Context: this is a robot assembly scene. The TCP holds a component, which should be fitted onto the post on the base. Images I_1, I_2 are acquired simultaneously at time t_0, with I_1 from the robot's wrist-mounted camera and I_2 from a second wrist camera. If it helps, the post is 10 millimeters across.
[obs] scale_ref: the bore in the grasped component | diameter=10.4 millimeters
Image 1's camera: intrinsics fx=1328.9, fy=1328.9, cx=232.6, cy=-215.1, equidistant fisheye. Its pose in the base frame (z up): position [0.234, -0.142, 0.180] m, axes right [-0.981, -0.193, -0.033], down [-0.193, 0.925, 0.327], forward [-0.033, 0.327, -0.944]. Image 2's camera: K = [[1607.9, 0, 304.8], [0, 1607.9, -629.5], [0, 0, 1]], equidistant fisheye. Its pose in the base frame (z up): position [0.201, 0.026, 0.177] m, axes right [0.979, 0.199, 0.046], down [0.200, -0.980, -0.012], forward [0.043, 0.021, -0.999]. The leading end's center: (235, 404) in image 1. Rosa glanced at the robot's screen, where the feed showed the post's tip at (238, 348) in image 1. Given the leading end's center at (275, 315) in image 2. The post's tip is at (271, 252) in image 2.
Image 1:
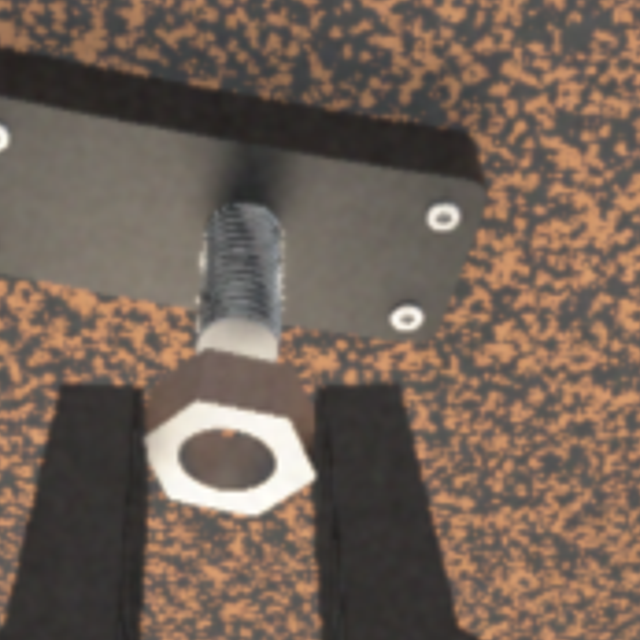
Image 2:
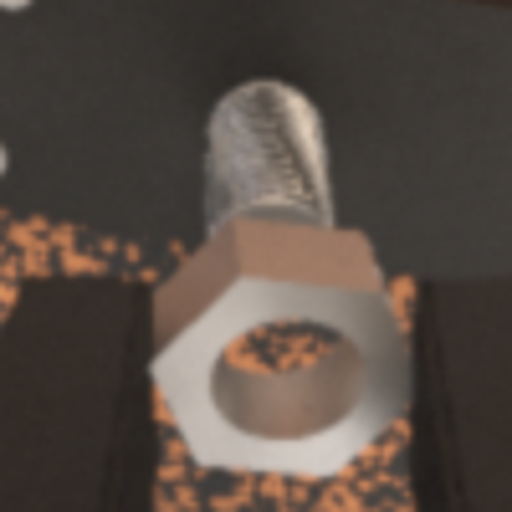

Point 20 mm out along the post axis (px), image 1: (232, 478)
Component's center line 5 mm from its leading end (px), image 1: (230, 437)
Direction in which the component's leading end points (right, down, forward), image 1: [0.10, -0.32, 0.94]
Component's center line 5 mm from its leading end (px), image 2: (282, 353)
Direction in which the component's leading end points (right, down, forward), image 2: [-0.11, 0.01, 0.99]
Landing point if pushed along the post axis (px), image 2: (272, 253)
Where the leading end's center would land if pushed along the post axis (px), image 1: (238, 348)
